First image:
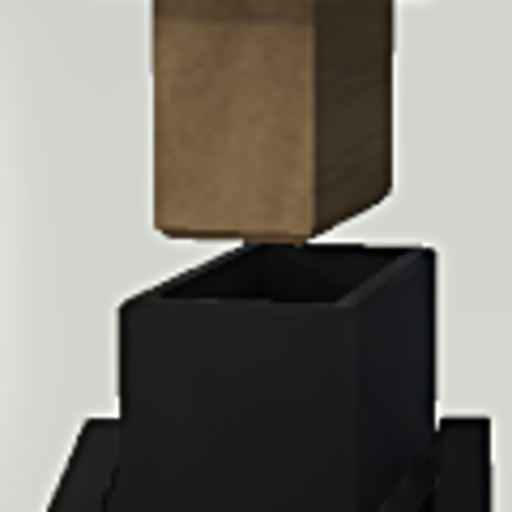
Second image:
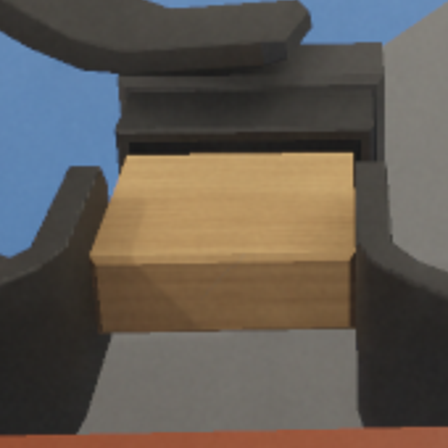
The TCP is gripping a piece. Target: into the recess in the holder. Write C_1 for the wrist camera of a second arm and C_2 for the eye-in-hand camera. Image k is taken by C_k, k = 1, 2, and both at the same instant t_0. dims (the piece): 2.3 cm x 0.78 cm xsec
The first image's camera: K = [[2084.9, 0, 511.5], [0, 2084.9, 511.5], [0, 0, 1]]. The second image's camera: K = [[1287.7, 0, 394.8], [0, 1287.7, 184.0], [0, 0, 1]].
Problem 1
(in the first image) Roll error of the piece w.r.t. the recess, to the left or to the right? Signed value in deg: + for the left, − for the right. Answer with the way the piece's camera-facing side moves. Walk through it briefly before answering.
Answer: Across its leading end, its midline runs from [223, 217] to [345, 222]
Matched to the recess, that would run from [223, 217] to [345, 222]
So it's rolled about 0°
Answer: 0

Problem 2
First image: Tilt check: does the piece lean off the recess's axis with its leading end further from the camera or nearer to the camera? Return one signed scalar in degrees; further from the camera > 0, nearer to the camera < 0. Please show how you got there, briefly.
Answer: If it were straight, the piece would be seen about 84° from end-on
It's seen about 84° from end-on
Its back end leans 84 - 84 = 0°
Answer: 0

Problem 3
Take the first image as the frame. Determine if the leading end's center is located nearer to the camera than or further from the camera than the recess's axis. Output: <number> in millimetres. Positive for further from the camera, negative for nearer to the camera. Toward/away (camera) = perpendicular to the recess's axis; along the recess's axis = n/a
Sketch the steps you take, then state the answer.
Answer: The first image: leading end at [284, 219], recess at [295, 270]
The second image: leading end at [242, 186], recess at [247, 180]
Let g be the gap along the axis, d the offset away from the first image's camera, and s the offset to the right in the first image
s ≈ -0.6 mm
In the first image it looks 2.7 mm out along the axis: 0.99 g + 0.13 d = 2.7
In the second image it looks -0.3 mm across the axis (right is positive): 0.92 d + 0.4 s = -0.3
Solving: g = 2.7 mm, d = -0.1 mm
Answer: -0.1
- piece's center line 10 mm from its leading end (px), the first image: [284, 28]
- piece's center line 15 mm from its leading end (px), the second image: [231, 254]
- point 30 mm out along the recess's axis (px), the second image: [223, 325]
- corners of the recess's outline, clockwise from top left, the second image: [128, 142], [360, 139], [361, 216], [135, 220]
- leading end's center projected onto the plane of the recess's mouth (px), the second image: [244, 175]
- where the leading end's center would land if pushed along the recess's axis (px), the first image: [284, 270]

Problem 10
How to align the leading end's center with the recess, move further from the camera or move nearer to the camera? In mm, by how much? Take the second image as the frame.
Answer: 0.5 mm further
